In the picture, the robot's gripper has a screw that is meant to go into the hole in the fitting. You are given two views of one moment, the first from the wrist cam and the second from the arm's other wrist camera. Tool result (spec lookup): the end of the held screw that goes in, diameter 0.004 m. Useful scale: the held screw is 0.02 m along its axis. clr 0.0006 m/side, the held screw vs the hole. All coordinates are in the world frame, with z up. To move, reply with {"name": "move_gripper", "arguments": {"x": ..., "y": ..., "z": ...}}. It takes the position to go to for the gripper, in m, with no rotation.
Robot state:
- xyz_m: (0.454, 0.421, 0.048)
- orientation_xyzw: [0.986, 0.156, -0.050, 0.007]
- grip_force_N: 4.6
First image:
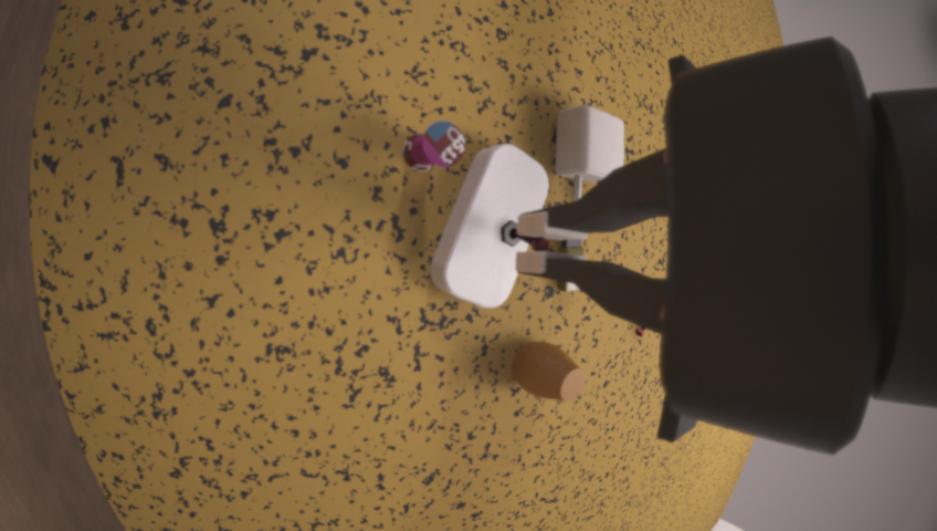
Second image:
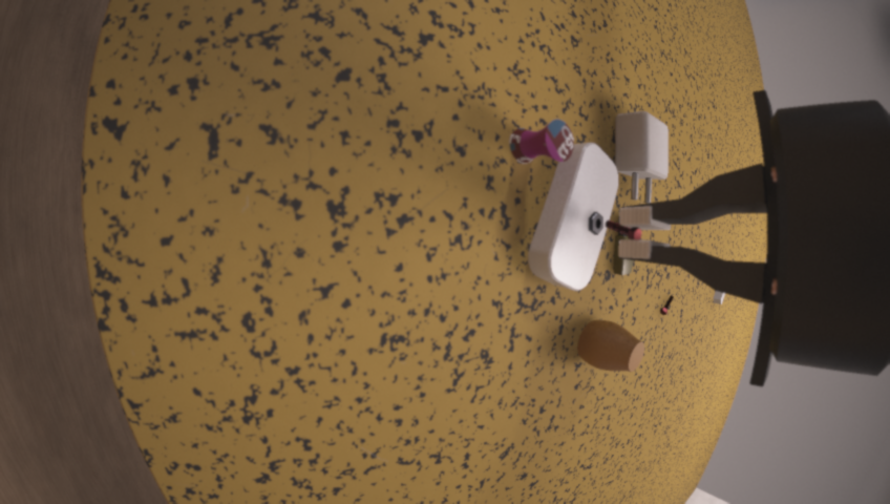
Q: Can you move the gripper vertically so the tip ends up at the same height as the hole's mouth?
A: {"name": "move_gripper", "arguments": {"x": 0.454, "y": 0.421, "z": 0.041}}

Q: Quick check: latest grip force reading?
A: 4.6 N
